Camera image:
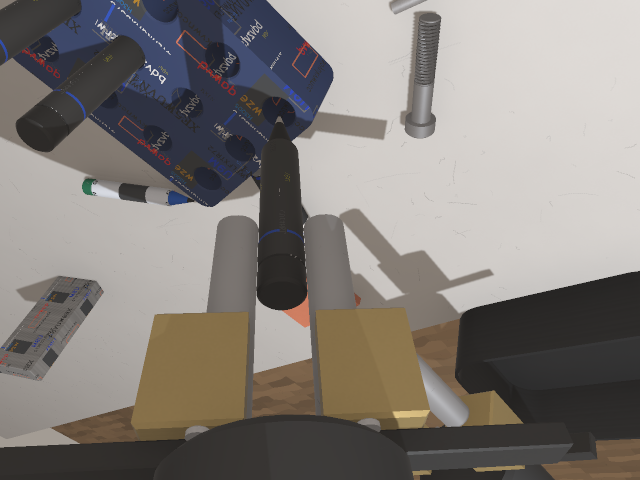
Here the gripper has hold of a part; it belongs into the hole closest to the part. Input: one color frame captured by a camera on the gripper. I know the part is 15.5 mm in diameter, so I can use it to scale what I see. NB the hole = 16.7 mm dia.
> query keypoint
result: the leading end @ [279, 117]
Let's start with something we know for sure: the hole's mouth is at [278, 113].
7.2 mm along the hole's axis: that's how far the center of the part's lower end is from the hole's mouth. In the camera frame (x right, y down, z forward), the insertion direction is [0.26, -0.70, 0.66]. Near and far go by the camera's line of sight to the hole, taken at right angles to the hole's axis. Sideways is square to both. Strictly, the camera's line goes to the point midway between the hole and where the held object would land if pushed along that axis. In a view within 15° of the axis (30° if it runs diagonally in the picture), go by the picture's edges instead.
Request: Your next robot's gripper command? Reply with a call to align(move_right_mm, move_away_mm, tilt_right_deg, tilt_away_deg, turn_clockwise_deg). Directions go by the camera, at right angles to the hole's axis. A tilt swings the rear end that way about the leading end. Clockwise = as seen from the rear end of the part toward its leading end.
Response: align(-1.5, 3.9, -15, 13, 0)

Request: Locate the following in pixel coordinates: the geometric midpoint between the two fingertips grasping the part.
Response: [281, 225]

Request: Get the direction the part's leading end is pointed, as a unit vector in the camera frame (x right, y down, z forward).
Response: [-0.07, -0.68, 0.73]

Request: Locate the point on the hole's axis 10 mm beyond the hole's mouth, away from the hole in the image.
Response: [271, 125]

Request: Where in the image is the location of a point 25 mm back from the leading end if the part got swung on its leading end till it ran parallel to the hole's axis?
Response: [260, 149]

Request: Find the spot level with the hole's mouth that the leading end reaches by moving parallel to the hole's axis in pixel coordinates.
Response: [284, 109]

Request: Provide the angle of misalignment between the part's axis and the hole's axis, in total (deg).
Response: 19
